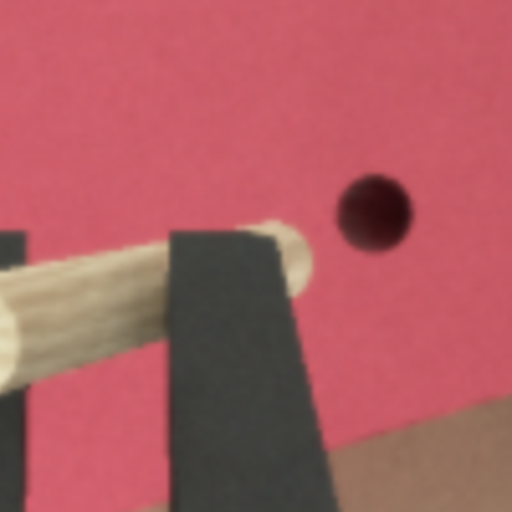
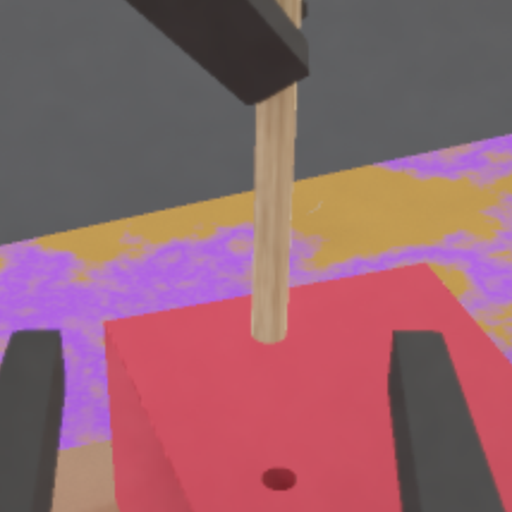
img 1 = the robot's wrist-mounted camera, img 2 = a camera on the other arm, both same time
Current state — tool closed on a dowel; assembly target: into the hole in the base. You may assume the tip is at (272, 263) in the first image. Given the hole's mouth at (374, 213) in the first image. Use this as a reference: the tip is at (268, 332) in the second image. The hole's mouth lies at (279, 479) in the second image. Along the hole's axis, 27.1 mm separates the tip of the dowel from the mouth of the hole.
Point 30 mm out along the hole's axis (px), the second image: (284, 321)
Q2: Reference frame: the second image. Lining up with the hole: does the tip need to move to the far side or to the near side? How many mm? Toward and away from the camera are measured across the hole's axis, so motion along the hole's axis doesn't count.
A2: Near side, 1.3 mm
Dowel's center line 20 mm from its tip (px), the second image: (272, 214)
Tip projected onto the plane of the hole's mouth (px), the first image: (355, 244)
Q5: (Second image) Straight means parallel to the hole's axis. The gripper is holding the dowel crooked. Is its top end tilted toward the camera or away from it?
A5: toward
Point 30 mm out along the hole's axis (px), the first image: (283, 230)
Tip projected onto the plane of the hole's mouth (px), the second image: (265, 473)
